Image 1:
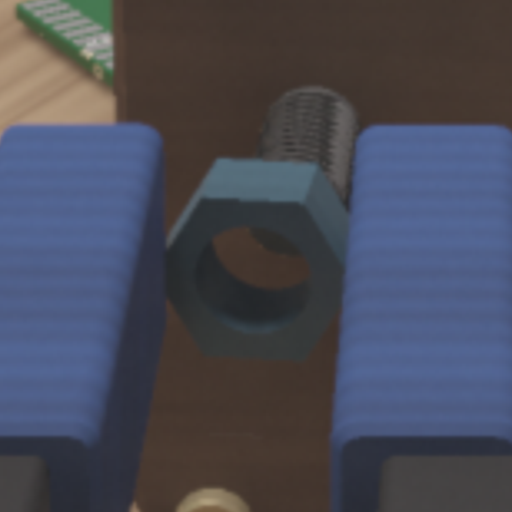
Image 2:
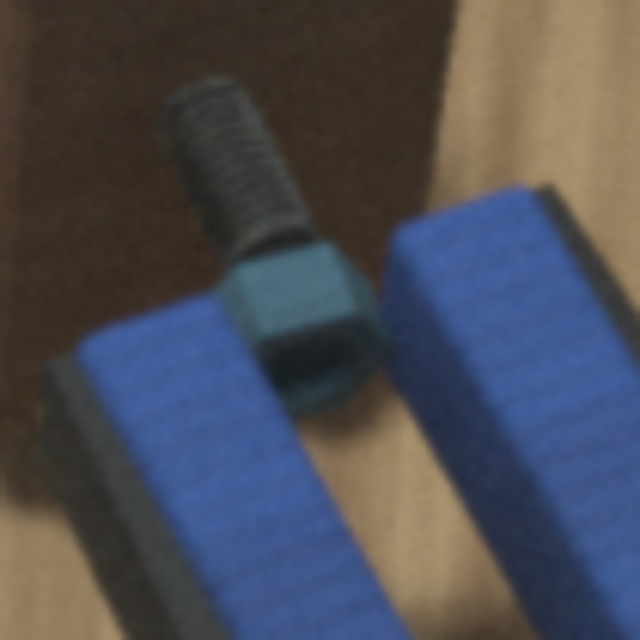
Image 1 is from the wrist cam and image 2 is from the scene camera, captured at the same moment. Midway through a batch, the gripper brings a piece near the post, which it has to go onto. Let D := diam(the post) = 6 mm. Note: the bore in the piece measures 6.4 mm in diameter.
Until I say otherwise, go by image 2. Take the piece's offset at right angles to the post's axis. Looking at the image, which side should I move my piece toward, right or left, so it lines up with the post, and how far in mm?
Right, 1.1 mm
